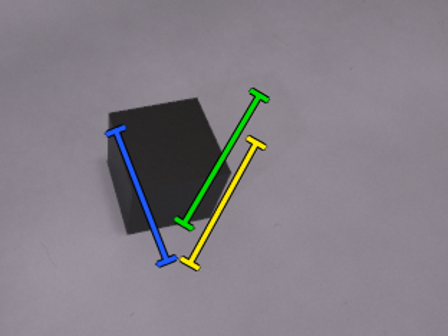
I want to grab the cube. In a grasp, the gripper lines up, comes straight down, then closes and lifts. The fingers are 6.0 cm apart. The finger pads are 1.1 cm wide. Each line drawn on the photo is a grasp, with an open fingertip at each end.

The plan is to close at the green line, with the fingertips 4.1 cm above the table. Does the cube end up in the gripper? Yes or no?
No
